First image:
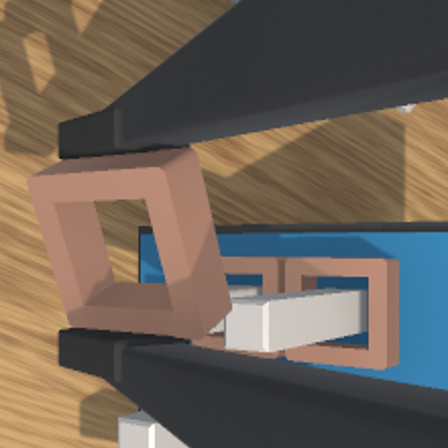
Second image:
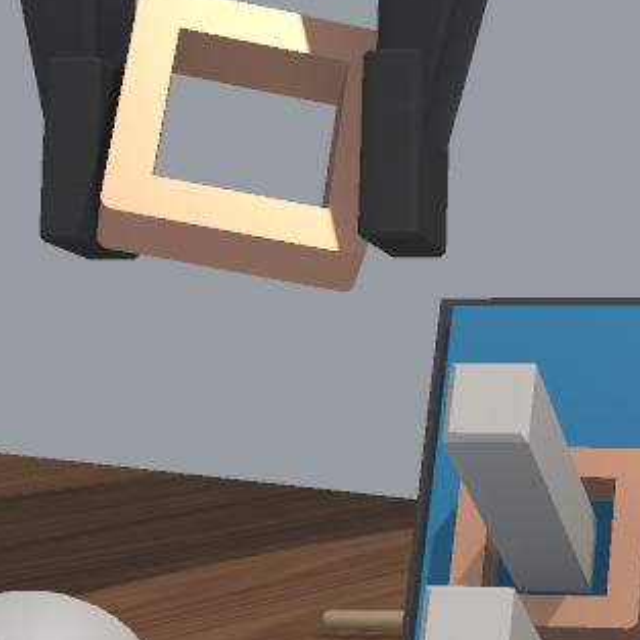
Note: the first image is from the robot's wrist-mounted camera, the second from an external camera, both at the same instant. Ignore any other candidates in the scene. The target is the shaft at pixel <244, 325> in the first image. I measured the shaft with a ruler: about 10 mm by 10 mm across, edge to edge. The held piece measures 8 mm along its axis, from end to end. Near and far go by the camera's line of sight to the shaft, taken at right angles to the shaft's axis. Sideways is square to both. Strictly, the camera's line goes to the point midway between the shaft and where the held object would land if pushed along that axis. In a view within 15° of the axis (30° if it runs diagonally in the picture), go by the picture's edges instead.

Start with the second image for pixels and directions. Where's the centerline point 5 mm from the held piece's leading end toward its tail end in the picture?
[248, 135]

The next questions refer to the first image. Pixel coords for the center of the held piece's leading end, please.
[144, 233]

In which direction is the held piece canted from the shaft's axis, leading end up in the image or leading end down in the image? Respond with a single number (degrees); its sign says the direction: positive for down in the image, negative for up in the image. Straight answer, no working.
-23.1

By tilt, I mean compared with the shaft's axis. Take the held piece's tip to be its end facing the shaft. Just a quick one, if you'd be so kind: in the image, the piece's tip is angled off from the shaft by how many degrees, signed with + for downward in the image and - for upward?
-23.1°

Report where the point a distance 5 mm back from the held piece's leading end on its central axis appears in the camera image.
[125, 246]

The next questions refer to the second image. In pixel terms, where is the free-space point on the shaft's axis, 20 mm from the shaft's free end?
[452, 319]

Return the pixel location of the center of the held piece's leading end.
[243, 160]

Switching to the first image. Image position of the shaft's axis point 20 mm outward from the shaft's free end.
[186, 334]

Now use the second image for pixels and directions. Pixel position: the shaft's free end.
[487, 399]

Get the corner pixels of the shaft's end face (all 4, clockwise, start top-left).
[455, 366], [527, 366], [520, 433], [448, 432]

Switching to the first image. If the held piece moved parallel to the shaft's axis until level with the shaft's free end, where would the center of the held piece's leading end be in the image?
[275, 235]

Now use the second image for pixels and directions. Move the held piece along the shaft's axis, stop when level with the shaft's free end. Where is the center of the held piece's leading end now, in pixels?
[346, 345]

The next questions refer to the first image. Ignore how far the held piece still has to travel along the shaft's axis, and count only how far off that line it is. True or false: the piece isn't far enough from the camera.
True

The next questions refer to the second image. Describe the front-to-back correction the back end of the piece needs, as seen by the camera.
Leaning away from the camera

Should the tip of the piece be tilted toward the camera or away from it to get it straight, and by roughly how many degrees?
Toward the camera, 11.9°
